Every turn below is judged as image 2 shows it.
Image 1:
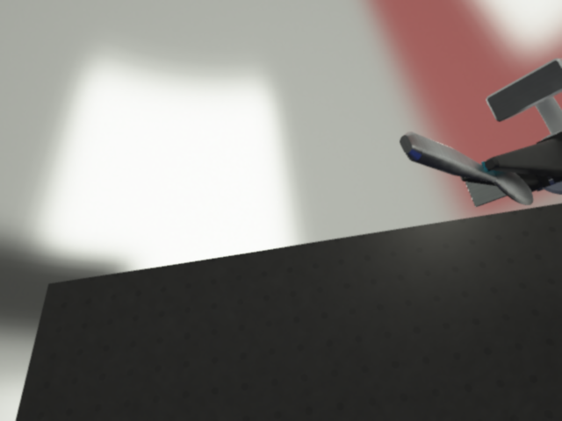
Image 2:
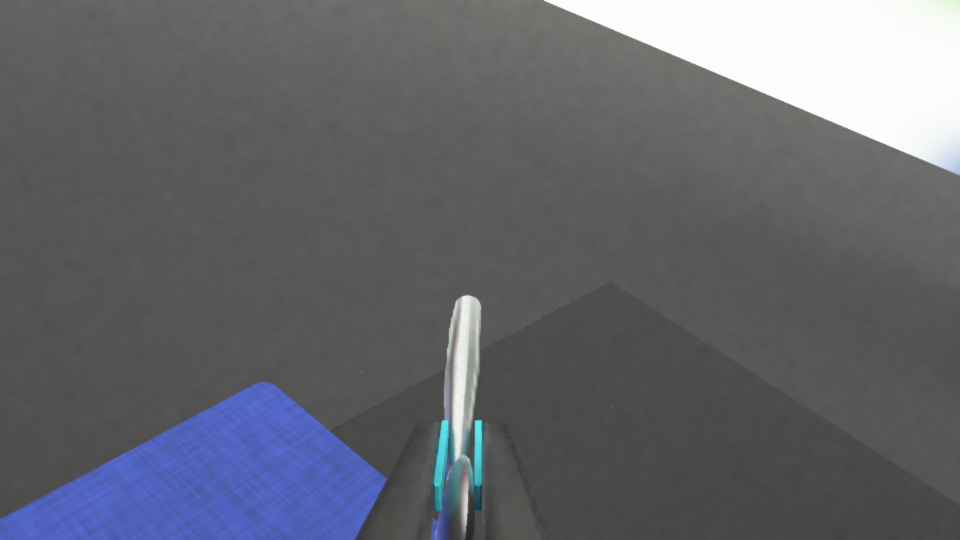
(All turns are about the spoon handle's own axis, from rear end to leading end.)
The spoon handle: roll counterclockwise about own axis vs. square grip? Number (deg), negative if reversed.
-13
